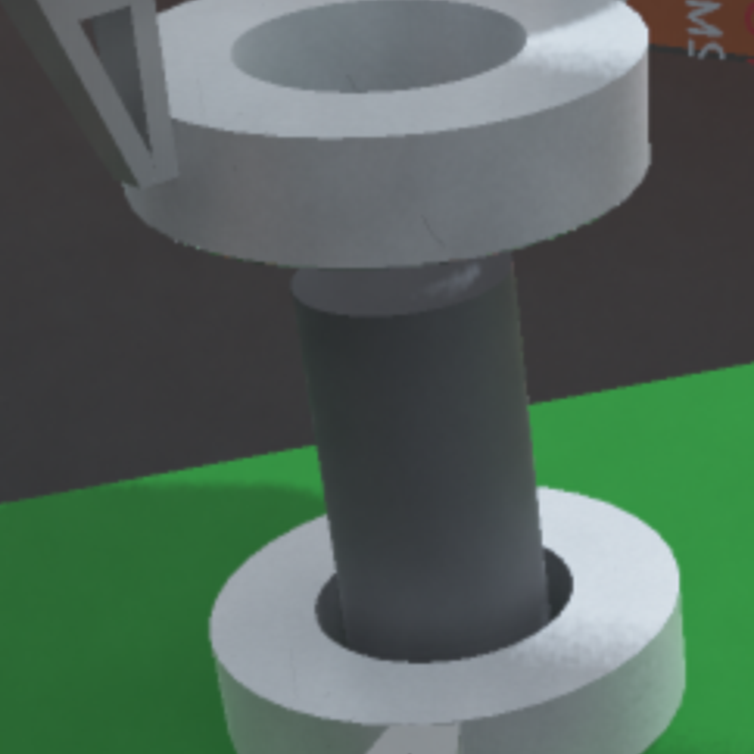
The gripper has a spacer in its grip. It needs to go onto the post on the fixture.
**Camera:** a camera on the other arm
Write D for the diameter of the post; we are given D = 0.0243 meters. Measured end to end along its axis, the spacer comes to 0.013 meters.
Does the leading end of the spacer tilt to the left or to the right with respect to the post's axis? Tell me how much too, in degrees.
left, 3°
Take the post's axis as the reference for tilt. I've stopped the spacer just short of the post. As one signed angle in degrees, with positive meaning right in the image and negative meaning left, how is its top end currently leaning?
3°
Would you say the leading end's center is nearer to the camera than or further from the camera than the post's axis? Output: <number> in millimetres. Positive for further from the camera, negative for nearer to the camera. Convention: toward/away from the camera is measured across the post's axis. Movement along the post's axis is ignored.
0
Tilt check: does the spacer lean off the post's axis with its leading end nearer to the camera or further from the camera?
further
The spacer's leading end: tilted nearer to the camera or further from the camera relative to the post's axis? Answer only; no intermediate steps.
further
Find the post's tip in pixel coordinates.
[401, 271]
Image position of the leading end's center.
[387, 165]
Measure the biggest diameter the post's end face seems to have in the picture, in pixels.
223 px
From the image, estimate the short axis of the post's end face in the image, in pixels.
82 px
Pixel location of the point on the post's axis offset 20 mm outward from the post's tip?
[378, 91]
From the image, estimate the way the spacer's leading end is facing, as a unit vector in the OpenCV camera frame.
[0.04, 0.85, 0.52]
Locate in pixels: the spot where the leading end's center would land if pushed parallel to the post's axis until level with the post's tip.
[401, 270]
